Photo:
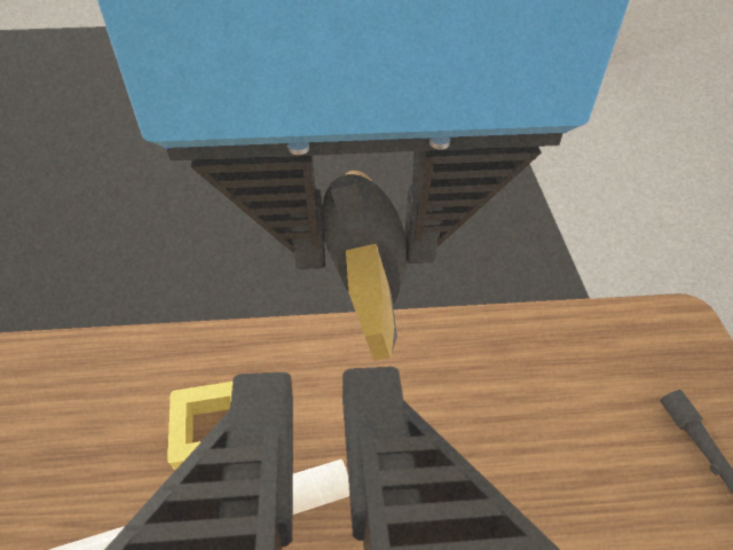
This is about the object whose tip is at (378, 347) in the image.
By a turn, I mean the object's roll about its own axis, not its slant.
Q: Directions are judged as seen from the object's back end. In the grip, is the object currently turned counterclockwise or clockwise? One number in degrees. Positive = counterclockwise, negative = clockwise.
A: -13.5
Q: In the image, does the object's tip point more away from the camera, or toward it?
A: Toward
